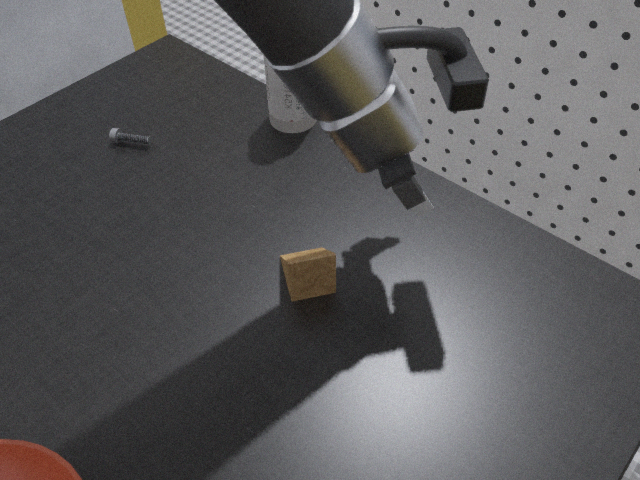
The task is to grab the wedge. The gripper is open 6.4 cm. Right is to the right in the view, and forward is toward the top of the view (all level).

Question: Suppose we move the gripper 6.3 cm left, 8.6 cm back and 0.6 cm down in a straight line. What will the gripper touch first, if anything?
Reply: Nothing
